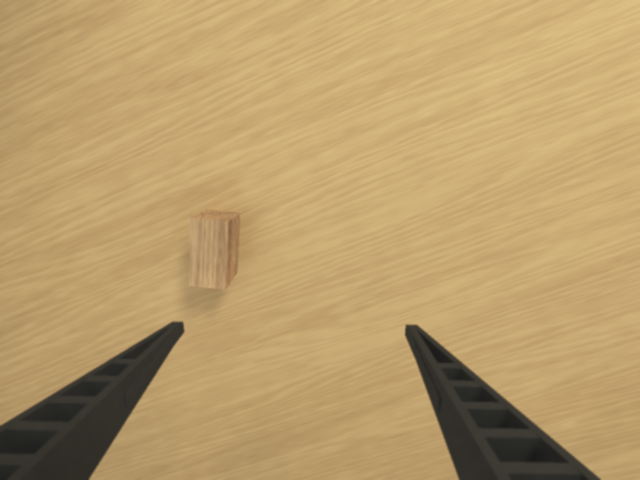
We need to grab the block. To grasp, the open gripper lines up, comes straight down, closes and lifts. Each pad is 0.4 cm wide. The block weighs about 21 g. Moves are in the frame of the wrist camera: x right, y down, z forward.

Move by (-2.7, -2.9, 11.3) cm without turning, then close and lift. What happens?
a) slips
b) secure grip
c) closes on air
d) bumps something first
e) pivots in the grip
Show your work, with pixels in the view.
Open fingertips: (213, 242) and (324, 243)
Their height above the table: 1.4 cm
Way in: a finger hits the block at (204, 252).
Answer: d

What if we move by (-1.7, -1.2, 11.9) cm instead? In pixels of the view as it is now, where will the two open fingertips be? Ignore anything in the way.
(228, 266) and (337, 267)

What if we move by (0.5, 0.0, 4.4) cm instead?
(232, 302) and (392, 304)

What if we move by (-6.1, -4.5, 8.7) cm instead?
(143, 217) and (269, 218)

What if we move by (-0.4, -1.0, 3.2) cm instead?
(205, 285) and (377, 287)
